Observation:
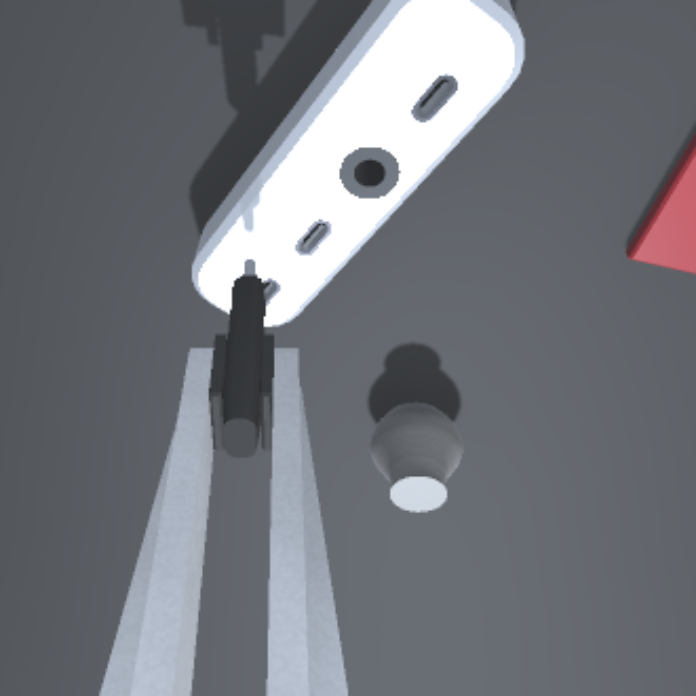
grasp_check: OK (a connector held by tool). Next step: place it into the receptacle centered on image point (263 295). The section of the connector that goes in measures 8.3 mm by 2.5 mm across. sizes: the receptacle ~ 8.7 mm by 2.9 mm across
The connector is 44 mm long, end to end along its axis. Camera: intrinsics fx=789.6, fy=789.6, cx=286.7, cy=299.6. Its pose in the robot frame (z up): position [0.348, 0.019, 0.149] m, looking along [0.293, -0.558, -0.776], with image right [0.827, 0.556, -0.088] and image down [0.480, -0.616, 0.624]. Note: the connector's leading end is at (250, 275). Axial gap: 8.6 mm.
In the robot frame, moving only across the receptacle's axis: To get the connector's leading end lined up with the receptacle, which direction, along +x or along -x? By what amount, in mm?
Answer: +x, 8 mm
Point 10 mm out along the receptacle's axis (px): (258, 324)
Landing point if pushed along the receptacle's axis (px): (255, 250)
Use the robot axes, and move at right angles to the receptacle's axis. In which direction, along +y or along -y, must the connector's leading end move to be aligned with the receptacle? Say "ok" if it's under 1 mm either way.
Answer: -y
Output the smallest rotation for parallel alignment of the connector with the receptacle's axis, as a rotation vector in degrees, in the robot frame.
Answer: [4, -4, 0]
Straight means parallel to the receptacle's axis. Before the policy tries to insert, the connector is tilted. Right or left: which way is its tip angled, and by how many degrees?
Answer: Left, 5 degrees
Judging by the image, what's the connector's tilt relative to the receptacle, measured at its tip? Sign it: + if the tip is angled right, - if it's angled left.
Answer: -5°
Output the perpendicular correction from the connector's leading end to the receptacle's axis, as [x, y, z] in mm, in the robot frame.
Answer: [7.8, -8.9, 0.0]
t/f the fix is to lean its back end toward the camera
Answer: false
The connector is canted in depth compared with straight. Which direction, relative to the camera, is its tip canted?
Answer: Away from the camera
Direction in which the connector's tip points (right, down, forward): [0.00, -0.61, 0.79]
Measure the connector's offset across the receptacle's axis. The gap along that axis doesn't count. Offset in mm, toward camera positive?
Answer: 11 mm
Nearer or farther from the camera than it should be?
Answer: nearer
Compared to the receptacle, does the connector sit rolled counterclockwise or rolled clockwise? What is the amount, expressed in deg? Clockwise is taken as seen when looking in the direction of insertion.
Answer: Counterclockwise, 34°
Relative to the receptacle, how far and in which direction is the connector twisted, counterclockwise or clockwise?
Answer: It's twisted 34° counterclockwise.
